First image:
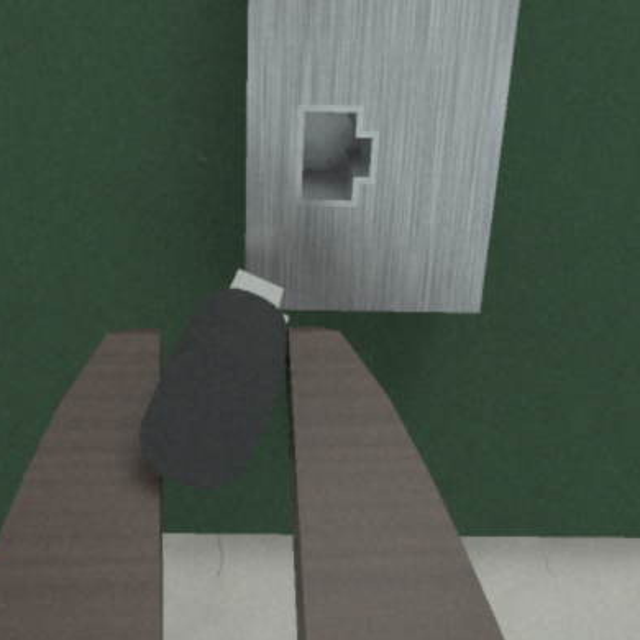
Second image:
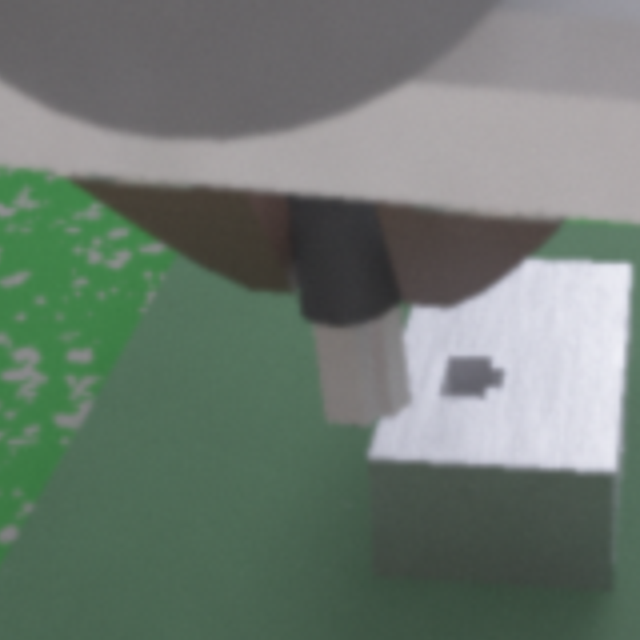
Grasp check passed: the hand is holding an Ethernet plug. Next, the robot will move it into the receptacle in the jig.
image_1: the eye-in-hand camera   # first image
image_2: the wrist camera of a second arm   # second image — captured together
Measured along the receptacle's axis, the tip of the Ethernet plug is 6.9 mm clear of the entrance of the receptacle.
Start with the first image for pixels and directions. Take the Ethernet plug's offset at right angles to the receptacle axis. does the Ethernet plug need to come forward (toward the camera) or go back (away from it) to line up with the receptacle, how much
forward, 19.2 mm
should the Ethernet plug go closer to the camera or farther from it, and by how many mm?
closer to the camera, 19.2 mm
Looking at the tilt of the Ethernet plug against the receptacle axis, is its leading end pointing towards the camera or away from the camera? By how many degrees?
Away, 8°
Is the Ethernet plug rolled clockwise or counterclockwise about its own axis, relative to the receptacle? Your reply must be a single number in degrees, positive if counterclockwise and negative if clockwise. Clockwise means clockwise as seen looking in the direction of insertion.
-22
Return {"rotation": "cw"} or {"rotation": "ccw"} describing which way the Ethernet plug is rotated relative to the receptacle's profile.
{"rotation": "cw"}
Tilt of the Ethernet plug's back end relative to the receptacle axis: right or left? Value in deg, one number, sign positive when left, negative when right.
5
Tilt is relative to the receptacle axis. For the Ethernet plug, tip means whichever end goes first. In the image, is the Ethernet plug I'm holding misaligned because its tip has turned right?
Yes
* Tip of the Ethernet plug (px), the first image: (245, 315)
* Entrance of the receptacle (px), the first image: (328, 156)
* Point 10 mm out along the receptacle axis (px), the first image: (333, 178)
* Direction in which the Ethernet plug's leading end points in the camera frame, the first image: [0.08, -0.36, 0.93]
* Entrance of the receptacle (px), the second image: (466, 376)
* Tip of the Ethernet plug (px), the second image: (369, 407)
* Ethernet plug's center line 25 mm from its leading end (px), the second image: (347, 236)
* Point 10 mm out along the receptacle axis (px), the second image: (465, 317)
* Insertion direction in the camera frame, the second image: [0.02, 0.93, 0.37]
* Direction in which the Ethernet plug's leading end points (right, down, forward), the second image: [0.10, 0.96, 0.25]
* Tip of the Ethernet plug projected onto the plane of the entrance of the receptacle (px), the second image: (371, 449)
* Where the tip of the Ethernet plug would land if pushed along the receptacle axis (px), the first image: (245, 296)
